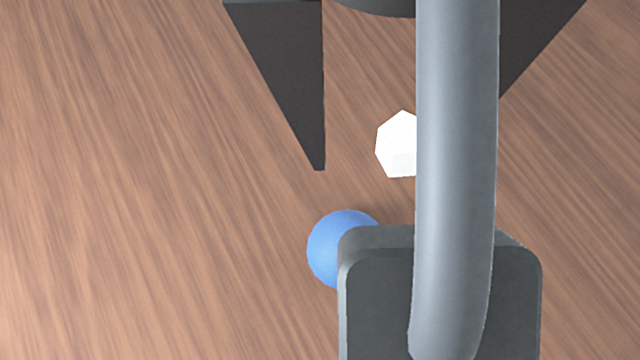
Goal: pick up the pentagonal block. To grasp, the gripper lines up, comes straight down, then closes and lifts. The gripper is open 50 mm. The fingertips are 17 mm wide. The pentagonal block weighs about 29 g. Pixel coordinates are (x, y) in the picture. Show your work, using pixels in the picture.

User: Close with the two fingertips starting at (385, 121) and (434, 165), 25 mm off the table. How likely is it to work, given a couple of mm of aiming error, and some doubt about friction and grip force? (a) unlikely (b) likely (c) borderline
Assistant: Way in: clear.
The fingers overlap it by 9 mm from their tips.
Width at the pads: 35 mm
Once gripped, the pads press on it head-on.
Weight: about 29 g
Center of mass: (403, 146), 2 mm horizontally from the middle of where it's gripped
The pads can hold that.
Answer: b
